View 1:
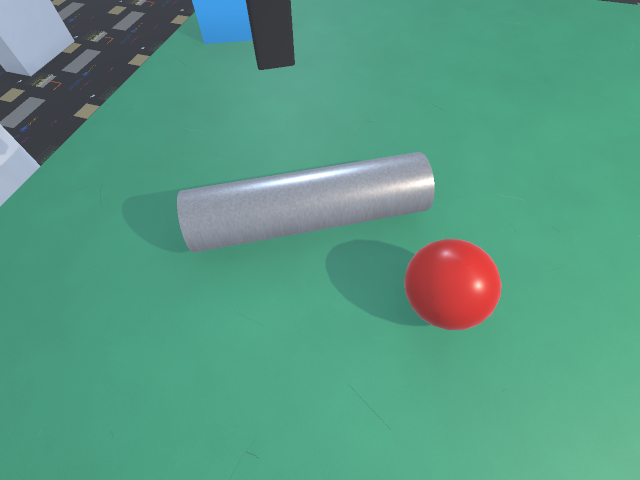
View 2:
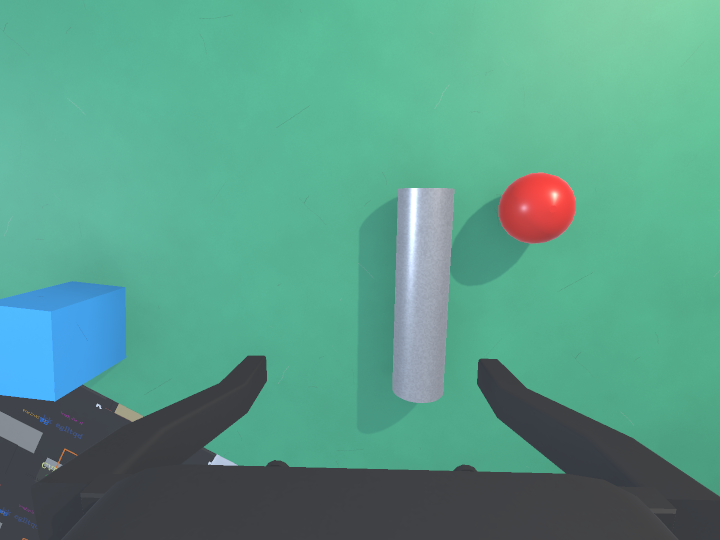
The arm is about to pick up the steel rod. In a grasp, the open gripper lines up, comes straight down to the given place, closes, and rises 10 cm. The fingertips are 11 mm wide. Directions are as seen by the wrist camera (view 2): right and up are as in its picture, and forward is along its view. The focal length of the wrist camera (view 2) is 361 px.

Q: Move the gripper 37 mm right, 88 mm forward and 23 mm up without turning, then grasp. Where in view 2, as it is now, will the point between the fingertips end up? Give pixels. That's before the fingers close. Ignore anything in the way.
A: [425, 296]

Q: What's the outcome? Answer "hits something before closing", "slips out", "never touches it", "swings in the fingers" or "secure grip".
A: secure grip
